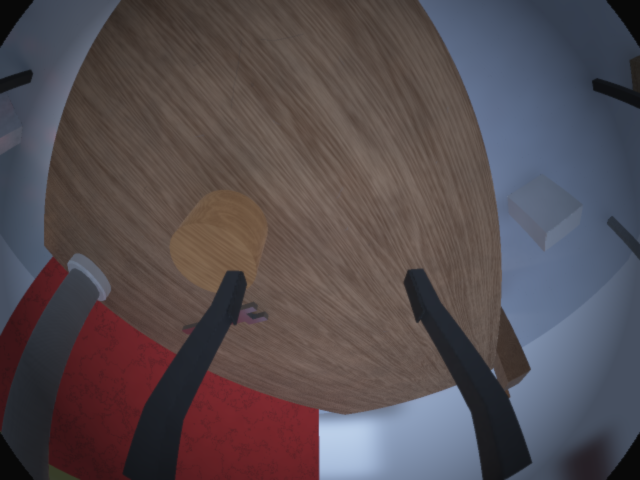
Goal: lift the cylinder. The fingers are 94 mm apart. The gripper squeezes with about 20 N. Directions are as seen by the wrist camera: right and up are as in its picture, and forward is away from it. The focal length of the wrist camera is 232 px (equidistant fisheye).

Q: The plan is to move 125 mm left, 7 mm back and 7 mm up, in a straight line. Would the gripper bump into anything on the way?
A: No.

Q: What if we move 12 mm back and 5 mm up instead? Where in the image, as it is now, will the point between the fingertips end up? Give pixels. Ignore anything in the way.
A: (326, 272)

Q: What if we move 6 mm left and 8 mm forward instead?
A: (316, 276)
